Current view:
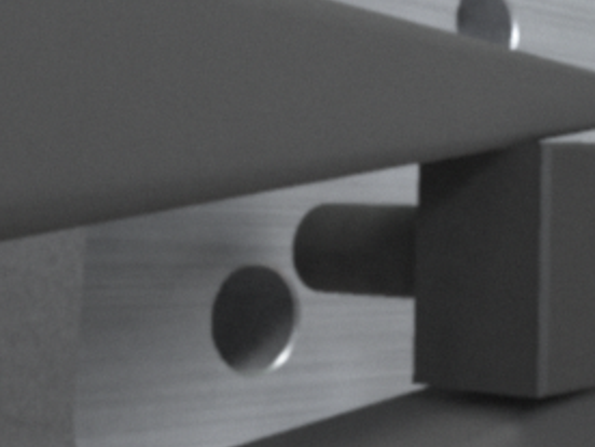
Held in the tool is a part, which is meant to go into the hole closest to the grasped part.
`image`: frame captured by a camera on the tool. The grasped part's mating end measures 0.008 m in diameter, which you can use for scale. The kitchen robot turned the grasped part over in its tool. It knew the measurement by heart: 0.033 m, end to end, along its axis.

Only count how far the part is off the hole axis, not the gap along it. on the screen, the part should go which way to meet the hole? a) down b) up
a
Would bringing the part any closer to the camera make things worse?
No
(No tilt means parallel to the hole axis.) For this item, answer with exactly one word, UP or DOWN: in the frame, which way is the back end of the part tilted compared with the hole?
DOWN
